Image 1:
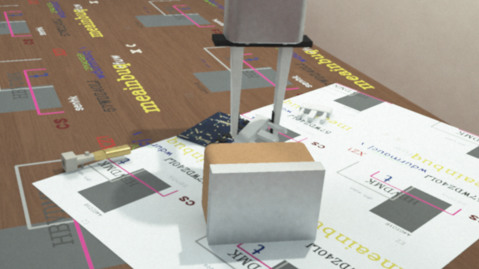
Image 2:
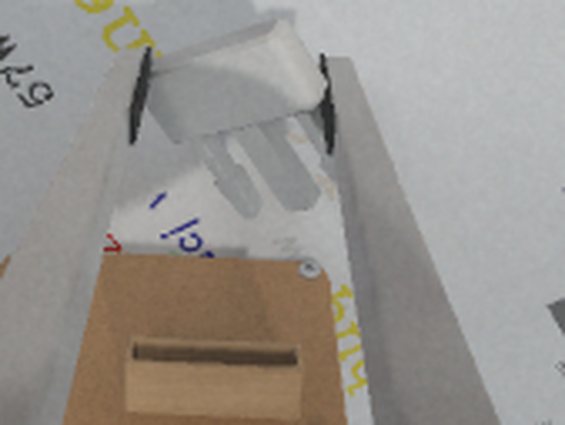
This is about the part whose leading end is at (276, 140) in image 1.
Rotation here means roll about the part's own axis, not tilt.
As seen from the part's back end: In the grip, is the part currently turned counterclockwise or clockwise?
clockwise

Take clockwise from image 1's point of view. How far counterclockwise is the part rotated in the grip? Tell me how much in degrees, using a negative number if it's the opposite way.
29

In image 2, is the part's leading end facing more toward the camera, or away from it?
away

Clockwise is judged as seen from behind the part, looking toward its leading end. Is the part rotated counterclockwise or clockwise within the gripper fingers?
clockwise

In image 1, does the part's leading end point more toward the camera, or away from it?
toward
